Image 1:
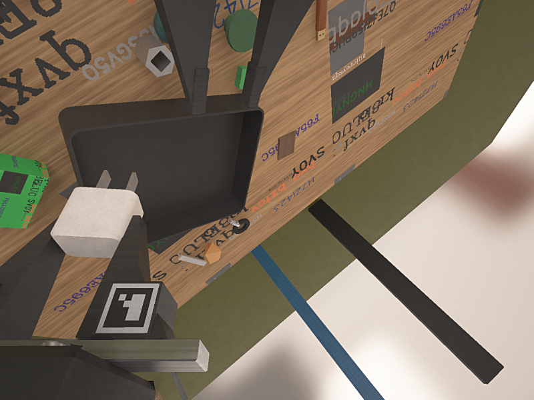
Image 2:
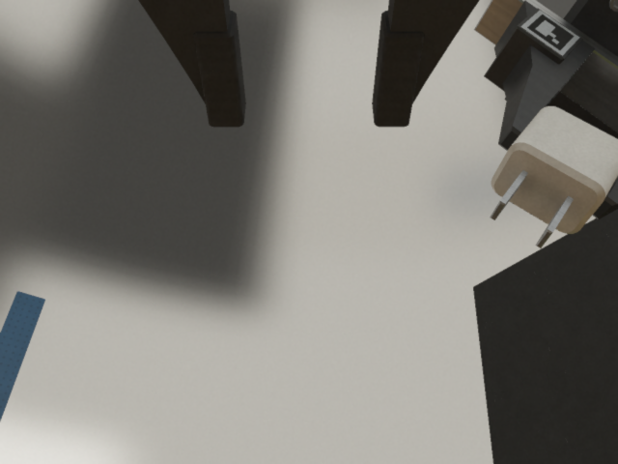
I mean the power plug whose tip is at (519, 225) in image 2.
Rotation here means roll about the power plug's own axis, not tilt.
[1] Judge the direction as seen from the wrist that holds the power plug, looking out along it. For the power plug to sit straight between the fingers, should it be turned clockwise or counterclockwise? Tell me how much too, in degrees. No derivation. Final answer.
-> 8 degrees counterclockwise
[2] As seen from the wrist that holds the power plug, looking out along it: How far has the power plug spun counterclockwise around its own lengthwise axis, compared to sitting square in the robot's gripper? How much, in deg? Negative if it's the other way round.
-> -8
